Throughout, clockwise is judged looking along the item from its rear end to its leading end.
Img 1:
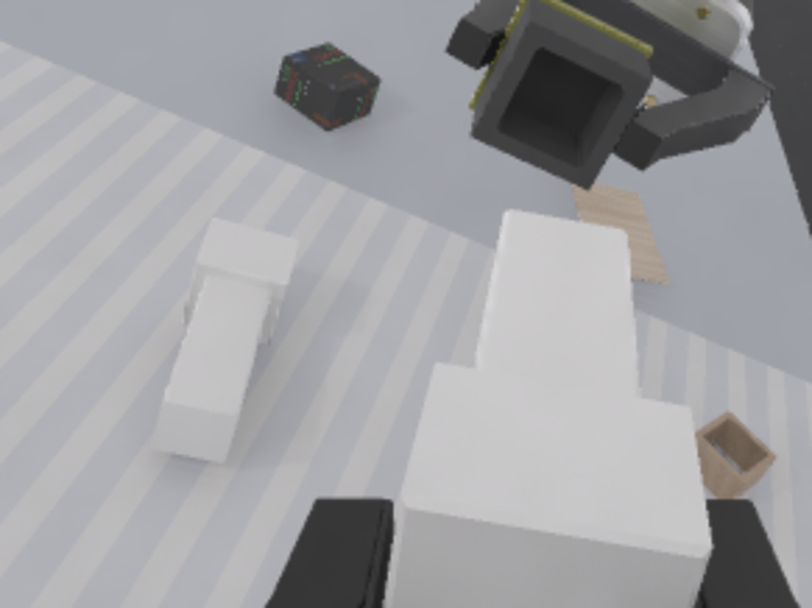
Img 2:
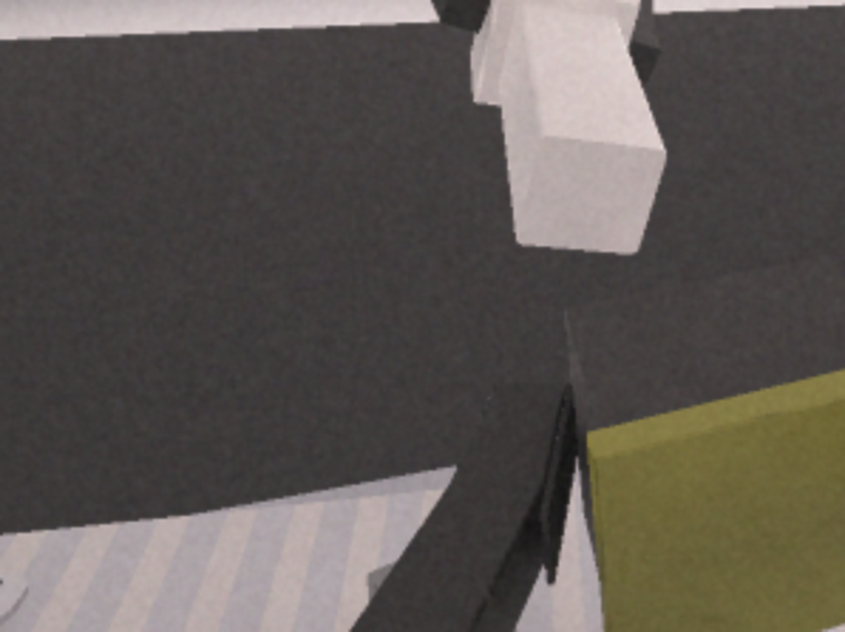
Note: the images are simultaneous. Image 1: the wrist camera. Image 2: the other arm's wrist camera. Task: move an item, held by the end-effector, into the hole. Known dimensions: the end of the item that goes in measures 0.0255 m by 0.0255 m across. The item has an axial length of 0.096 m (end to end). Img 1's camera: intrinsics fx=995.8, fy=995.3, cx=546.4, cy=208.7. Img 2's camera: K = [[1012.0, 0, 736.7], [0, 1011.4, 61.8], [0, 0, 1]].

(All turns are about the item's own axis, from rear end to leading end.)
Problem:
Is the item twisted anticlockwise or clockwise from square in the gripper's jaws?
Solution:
clockwise

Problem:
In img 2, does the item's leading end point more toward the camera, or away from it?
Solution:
toward
